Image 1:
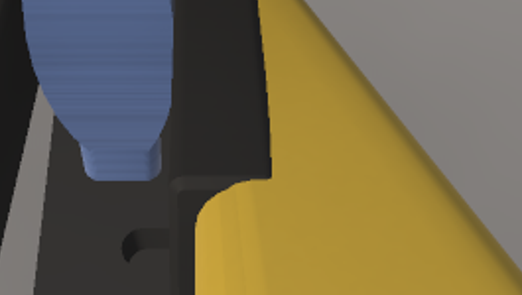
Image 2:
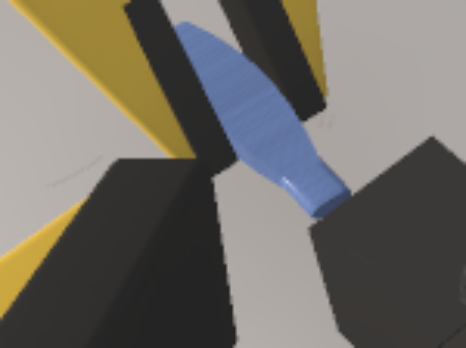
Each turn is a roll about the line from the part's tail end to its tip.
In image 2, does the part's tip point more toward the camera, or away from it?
toward
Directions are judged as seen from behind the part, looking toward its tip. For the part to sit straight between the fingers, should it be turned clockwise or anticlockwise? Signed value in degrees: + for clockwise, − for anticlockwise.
0
